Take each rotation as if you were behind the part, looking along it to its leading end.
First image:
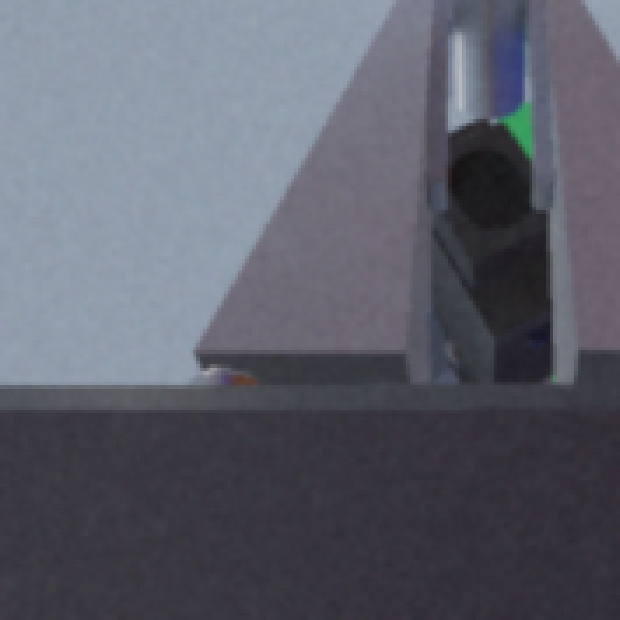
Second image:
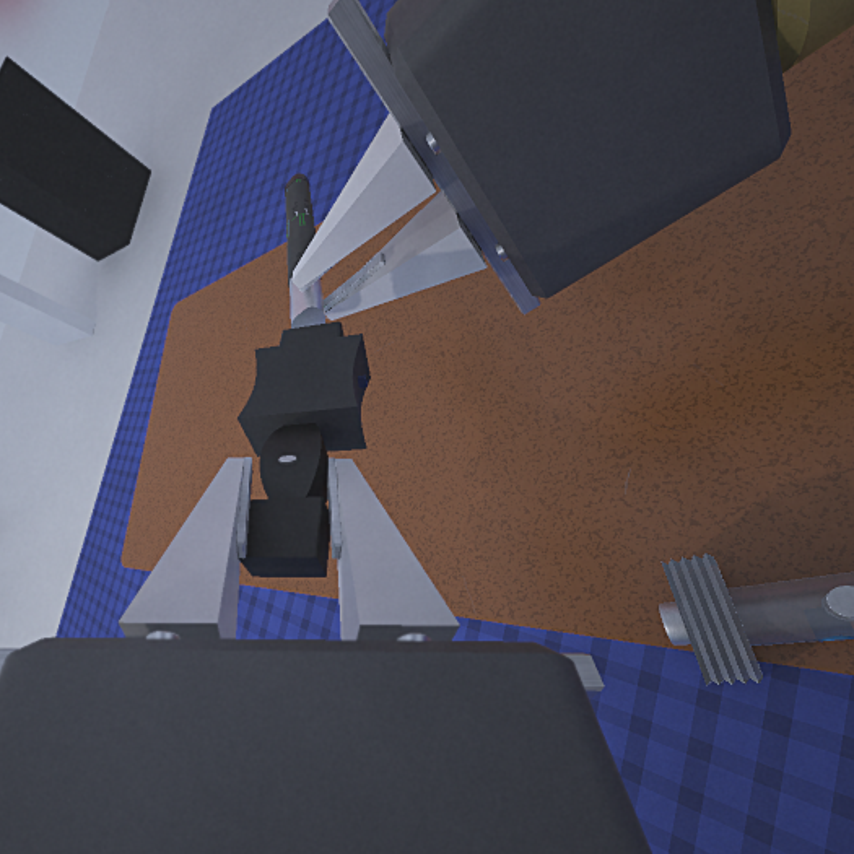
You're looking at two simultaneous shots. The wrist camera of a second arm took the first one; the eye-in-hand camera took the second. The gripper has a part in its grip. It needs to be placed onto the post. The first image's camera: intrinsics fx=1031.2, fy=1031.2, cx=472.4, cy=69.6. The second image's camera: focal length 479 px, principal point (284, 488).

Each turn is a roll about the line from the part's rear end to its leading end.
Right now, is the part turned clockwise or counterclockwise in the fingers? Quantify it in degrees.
16° counterclockwise
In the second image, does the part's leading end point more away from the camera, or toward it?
Away
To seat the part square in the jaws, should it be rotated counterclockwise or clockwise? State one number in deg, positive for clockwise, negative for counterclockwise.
16
